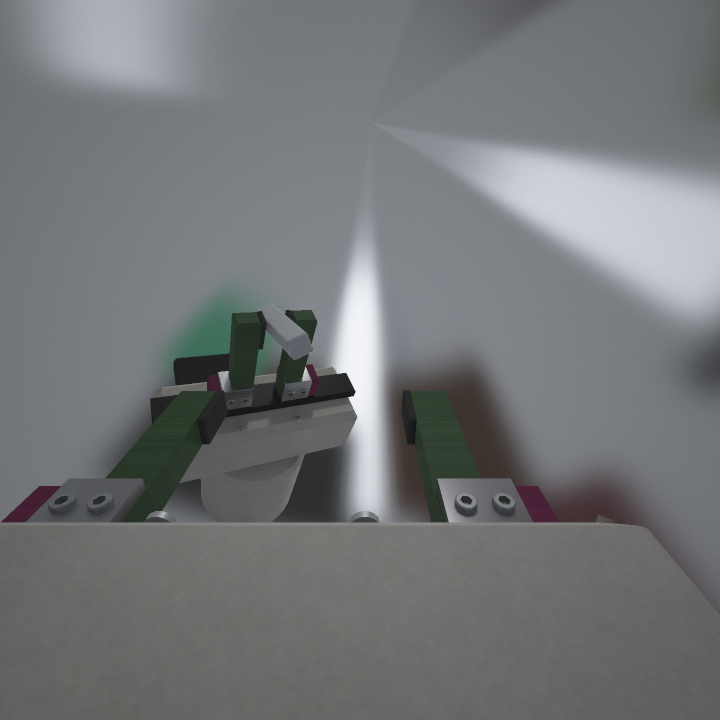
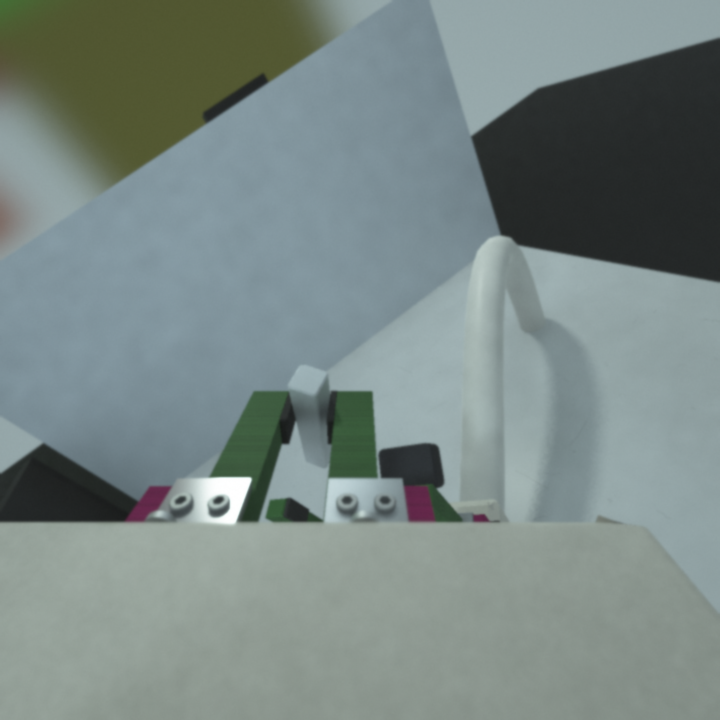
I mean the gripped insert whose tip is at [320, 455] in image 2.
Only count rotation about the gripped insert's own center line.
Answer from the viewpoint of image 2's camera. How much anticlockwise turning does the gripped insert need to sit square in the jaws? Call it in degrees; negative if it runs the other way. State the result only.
21

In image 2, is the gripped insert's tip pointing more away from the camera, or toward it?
away

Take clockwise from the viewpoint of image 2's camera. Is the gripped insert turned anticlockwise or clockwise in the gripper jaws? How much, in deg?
21° clockwise
